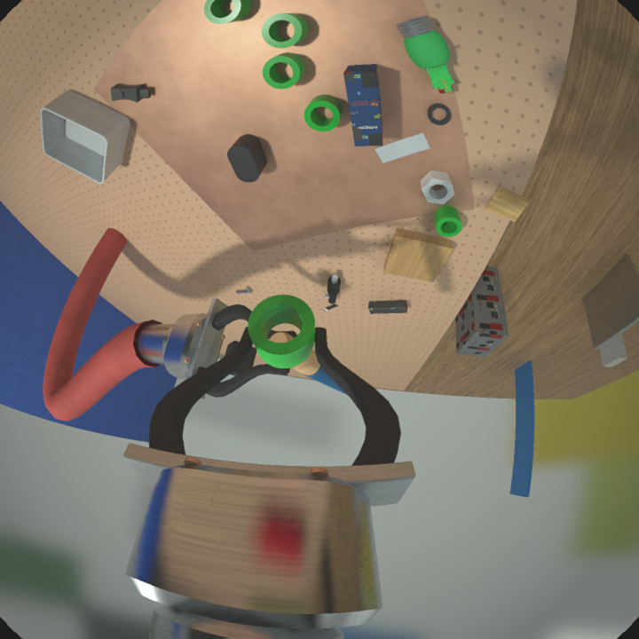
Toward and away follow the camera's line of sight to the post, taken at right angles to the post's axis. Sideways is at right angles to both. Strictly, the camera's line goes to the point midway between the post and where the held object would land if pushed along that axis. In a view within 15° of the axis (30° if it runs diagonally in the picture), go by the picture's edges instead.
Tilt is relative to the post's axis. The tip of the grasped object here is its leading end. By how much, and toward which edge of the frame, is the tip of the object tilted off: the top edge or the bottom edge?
16° toward the bottom edge
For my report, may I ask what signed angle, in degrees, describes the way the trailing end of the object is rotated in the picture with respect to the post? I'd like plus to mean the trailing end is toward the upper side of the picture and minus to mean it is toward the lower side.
+16°
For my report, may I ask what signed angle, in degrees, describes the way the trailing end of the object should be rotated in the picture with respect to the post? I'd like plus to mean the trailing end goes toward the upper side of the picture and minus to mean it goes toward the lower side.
-16°
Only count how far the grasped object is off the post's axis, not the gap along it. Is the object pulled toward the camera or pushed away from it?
pulled
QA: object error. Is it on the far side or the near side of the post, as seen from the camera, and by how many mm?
Near side, 16.1 mm
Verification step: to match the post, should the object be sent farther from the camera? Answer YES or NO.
YES
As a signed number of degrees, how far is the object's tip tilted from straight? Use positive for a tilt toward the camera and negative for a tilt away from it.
-27°
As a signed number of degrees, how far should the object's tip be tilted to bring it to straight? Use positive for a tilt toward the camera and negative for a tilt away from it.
+27°
